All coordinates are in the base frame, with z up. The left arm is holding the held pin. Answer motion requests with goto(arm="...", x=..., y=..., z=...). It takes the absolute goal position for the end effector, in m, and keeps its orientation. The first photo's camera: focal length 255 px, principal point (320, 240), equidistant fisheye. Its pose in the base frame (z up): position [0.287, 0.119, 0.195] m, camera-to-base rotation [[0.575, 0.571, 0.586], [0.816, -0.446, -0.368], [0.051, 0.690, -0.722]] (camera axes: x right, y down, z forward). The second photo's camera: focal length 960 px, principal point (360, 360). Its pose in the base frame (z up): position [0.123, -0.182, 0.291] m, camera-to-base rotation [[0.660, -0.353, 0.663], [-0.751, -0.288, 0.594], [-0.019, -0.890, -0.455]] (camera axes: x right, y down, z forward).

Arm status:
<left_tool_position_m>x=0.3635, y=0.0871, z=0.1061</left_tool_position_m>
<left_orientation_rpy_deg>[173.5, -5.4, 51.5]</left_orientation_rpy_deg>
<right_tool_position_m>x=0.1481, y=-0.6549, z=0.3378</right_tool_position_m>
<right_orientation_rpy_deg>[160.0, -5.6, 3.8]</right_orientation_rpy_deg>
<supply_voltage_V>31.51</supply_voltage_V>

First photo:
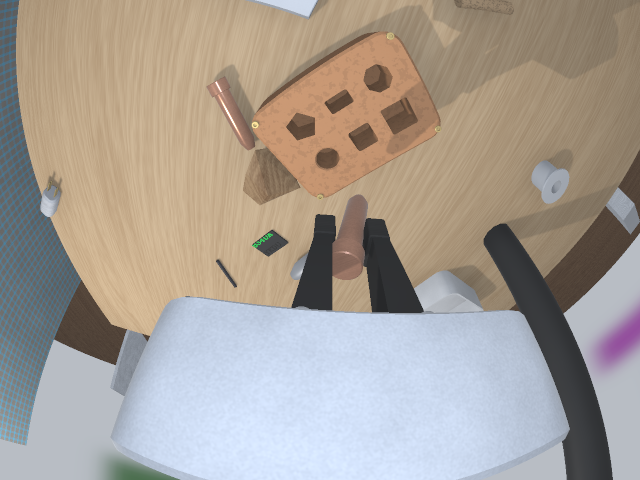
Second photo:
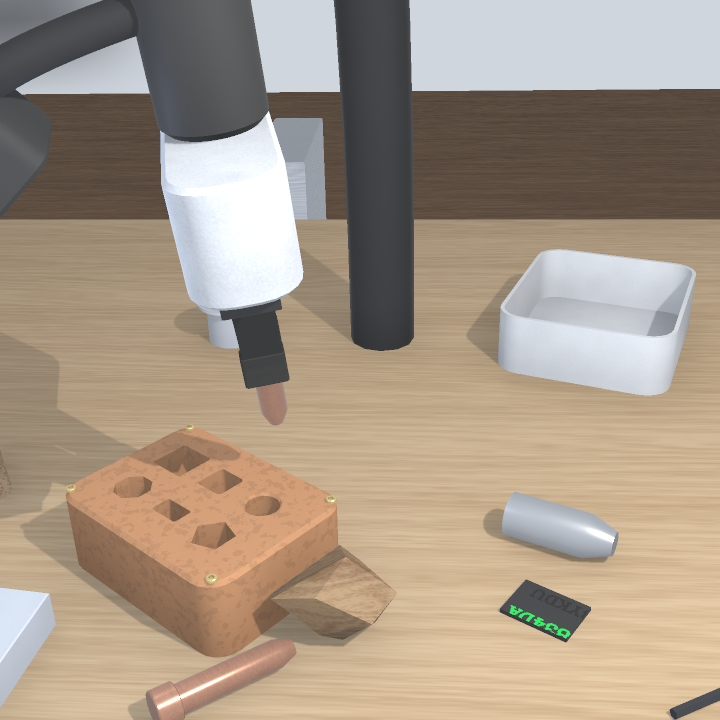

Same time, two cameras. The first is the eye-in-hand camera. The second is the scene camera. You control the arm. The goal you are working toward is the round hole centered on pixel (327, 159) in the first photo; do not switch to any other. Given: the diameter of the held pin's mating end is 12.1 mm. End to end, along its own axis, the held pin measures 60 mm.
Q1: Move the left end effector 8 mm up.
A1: goto(arm="left", x=0.3635, y=0.0871, z=0.1141)
